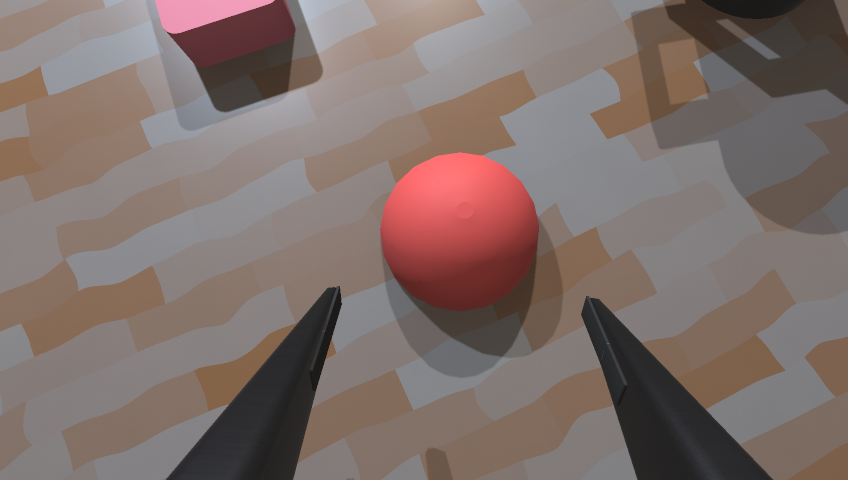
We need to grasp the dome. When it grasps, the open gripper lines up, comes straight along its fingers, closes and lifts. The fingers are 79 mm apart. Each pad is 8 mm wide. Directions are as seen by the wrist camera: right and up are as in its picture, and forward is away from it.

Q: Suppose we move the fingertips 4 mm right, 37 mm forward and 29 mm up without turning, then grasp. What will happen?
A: It's held firmly, and lifts cleanly.

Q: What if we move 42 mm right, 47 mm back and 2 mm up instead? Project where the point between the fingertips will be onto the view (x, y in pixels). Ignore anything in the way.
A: [672, 320]

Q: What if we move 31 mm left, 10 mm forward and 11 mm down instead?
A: [371, 326]

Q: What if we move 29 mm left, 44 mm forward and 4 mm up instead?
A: [384, 276]

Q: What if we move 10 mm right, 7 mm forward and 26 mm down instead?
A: [489, 371]

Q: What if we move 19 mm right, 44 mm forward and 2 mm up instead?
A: [496, 280]

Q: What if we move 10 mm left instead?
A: [429, 300]
